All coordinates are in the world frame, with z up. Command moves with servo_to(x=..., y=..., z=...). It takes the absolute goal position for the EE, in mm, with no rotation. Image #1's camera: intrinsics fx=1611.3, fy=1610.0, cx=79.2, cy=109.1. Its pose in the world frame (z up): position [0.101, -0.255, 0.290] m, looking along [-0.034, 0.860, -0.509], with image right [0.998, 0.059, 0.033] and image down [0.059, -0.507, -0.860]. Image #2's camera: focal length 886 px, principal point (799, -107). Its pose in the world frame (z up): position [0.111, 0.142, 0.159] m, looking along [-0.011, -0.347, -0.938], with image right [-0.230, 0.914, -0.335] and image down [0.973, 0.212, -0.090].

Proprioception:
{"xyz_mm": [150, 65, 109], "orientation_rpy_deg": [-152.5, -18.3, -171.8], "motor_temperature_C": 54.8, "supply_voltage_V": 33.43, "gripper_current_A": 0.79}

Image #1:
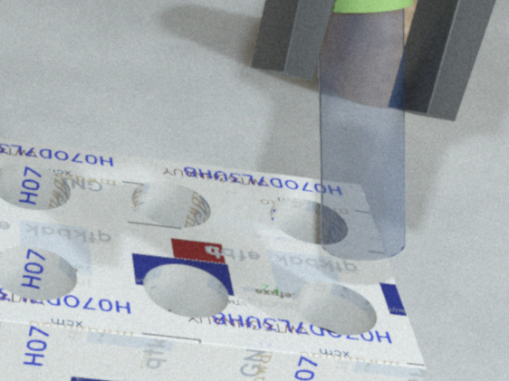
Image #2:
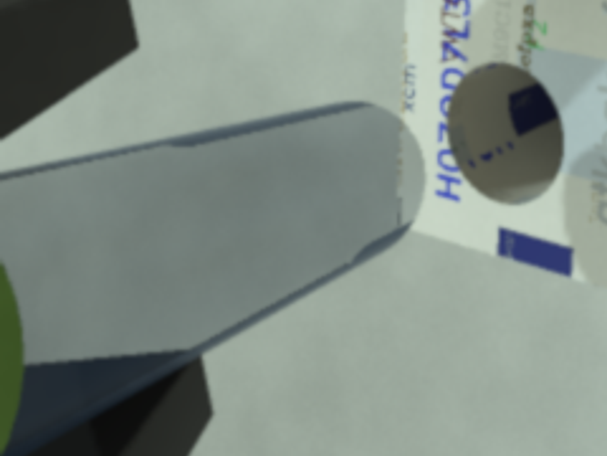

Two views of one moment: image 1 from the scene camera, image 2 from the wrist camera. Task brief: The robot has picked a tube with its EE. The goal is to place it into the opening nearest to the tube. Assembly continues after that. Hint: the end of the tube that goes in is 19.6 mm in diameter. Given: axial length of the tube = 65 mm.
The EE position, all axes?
[150, 65, 109]

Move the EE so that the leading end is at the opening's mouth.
servo_to(x=146, y=70, z=87)
